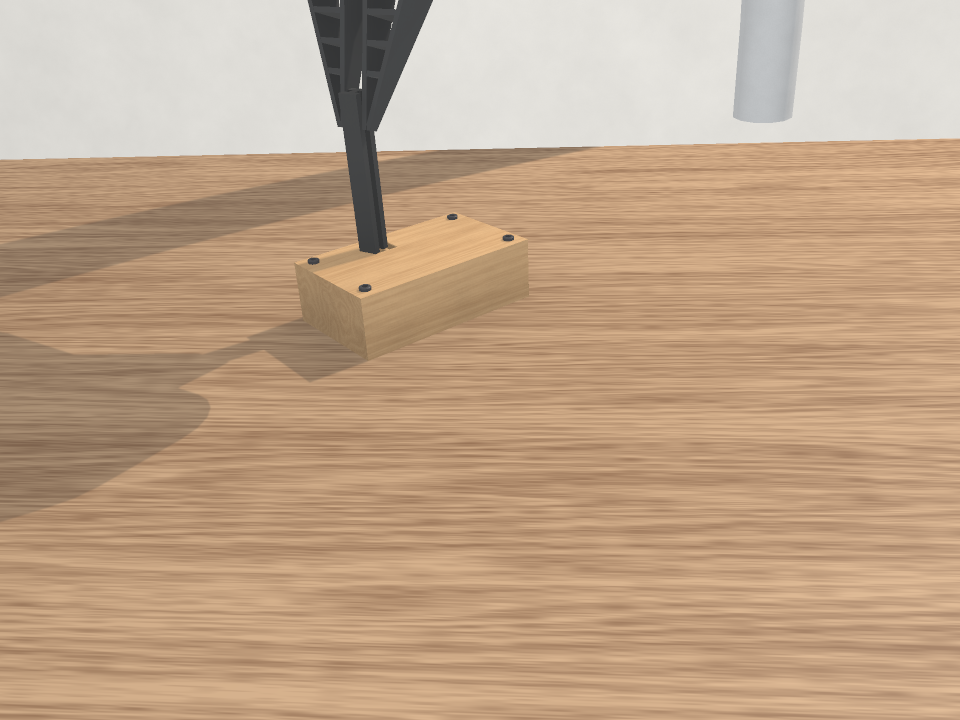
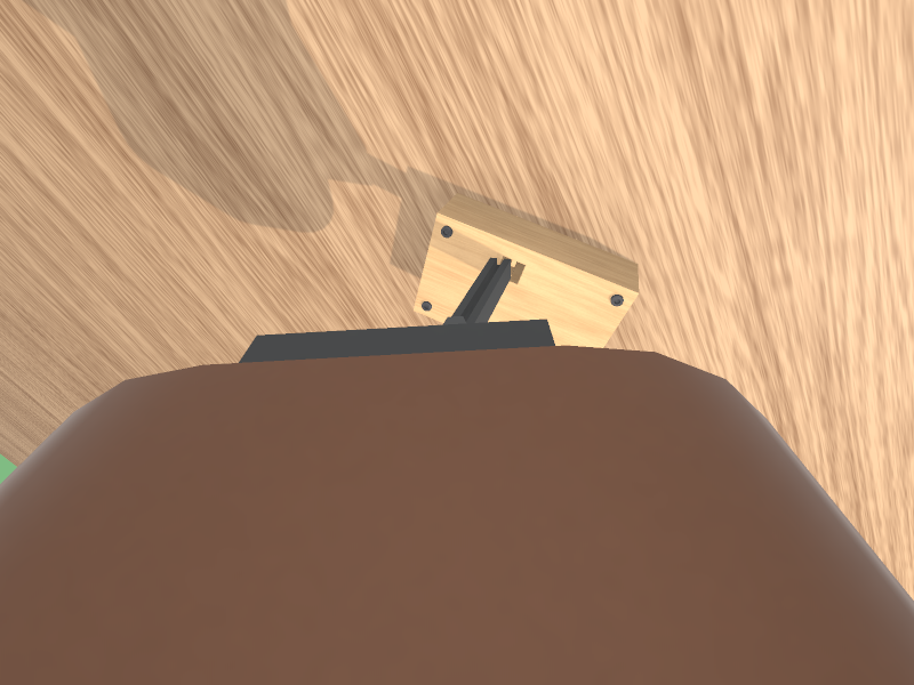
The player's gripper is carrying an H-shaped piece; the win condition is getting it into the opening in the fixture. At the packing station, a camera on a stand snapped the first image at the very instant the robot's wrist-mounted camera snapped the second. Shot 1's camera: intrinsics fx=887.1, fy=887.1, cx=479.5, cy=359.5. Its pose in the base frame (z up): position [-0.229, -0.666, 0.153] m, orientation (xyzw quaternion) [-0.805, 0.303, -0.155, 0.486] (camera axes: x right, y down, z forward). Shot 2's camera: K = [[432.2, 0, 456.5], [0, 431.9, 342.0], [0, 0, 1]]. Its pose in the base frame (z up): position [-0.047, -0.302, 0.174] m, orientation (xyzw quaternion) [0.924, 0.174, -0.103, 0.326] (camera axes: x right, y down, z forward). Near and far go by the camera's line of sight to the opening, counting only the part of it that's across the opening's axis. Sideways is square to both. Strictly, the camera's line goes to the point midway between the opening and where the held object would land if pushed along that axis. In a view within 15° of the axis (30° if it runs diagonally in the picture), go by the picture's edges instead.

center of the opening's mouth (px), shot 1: [381, 246]
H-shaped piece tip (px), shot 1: [373, 248]
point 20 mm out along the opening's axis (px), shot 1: [376, 198]
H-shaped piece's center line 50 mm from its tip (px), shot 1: [357, 123]
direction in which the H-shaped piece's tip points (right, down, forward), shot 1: [0.06, 0.86, 0.50]
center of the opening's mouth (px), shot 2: [510, 270]
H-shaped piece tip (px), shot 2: [500, 268]
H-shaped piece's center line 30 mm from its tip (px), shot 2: [477, 307]
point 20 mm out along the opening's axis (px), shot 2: [498, 295]
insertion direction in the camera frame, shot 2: [0.30, -0.57, 0.77]
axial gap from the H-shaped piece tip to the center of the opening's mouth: 0 mm
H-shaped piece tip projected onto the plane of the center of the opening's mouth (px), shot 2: [500, 267]
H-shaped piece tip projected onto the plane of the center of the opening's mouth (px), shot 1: [373, 249]
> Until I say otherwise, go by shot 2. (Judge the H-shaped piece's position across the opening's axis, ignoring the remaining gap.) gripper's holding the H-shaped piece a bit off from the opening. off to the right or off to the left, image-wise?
to the left
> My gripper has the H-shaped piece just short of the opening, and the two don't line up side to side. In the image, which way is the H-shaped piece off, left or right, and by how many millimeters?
Left, 4 mm
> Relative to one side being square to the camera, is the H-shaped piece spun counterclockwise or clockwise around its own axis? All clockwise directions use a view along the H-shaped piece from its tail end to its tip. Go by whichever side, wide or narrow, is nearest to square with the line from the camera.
counterclockwise
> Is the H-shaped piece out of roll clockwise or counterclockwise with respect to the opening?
counterclockwise
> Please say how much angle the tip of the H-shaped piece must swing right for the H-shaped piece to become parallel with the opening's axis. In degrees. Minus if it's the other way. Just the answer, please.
-1.5
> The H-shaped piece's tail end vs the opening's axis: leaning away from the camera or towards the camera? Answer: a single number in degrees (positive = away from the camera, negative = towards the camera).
0.9
